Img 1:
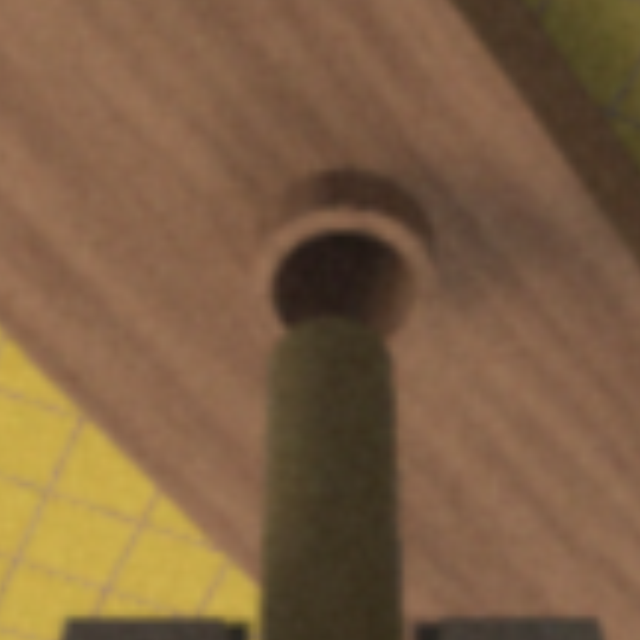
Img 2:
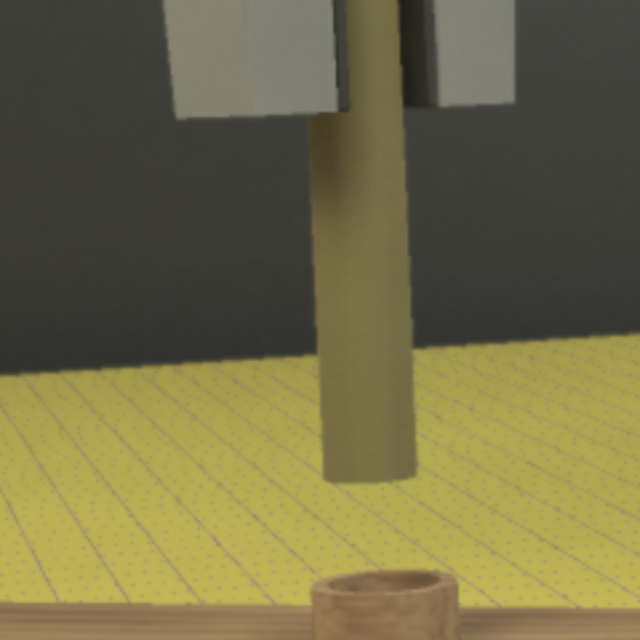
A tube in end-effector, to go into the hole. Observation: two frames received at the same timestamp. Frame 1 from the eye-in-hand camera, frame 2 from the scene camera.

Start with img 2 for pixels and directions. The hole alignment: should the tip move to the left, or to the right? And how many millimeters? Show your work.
Tip at [370, 477], hole at [384, 582]
Gap along the axis ≈ 9.5 mm
Pushed straight in, it lands at [375, 583]
Its miss has a component of 9.2 px to the left
Scale that way ≈ 11.23 px/mm
Offset = 9.2 / 11.23 = 0.8 mm
Final answer: 0.8 mm right

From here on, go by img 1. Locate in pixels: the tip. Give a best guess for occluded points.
[331, 369]

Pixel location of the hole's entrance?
[343, 291]

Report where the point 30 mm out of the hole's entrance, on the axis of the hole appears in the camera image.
[345, 574]

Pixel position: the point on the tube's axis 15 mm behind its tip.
[331, 513]

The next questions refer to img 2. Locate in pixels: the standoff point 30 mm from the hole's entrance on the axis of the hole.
[369, 247]

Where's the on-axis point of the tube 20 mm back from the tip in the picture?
[361, 253]

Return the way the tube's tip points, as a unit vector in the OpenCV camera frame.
[0.04, 1.00, 0.04]

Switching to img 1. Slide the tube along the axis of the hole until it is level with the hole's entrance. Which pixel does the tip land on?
[331, 289]
